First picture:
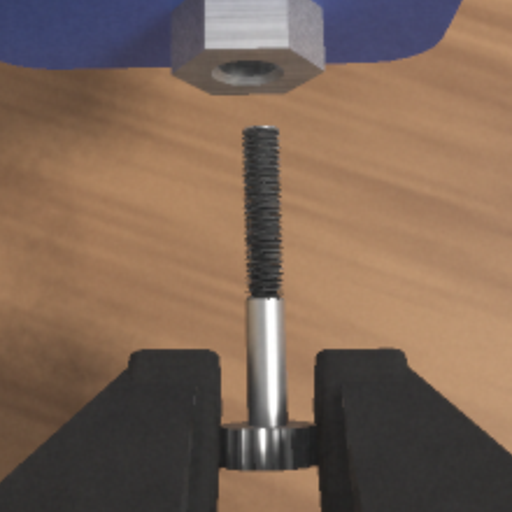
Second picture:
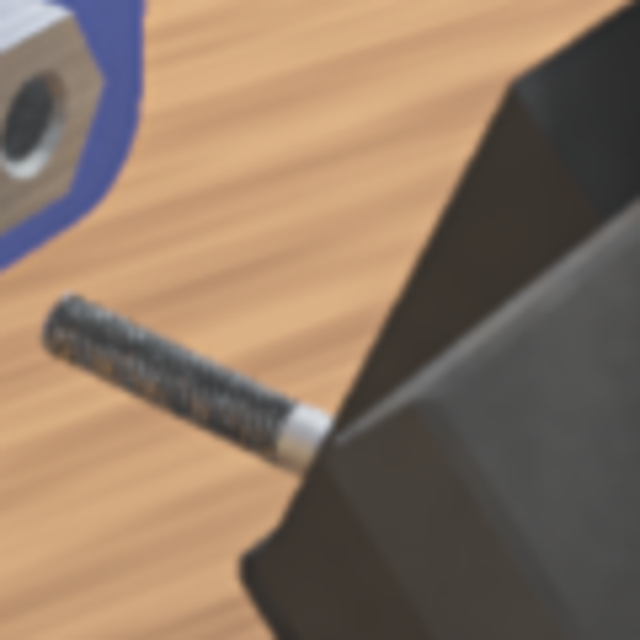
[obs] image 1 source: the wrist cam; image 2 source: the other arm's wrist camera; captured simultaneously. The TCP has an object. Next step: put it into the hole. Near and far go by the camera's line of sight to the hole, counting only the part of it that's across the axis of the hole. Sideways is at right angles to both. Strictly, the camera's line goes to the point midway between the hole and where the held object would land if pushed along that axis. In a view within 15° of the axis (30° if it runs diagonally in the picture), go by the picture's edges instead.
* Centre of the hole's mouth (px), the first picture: [247, 73]
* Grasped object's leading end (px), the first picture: [260, 129]
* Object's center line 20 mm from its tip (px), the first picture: [265, 329]
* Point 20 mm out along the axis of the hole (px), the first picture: [252, 302]
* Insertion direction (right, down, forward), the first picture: [-0.02, -0.96, 0.27]
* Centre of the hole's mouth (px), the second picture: [34, 123]
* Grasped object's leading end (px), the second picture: [59, 322]
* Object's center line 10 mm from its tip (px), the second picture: [194, 388]
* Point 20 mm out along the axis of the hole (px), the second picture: [316, 231]
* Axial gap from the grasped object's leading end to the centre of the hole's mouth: 1 mm
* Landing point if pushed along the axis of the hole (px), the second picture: [42, 315]
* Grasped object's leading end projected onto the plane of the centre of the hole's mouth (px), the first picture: [260, 117]
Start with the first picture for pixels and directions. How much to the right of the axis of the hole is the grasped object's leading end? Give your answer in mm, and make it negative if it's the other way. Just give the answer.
1
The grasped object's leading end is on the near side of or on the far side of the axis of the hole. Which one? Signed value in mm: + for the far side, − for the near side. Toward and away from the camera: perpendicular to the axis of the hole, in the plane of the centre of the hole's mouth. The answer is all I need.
13
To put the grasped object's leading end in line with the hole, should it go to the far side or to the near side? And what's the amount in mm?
13 mm to the near side
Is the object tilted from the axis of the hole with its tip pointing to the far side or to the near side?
Near side
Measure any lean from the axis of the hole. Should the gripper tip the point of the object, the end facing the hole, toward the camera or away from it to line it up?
Away from it
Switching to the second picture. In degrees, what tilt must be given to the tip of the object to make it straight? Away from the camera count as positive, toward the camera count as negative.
+2°
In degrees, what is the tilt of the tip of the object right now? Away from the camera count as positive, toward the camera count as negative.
-2°
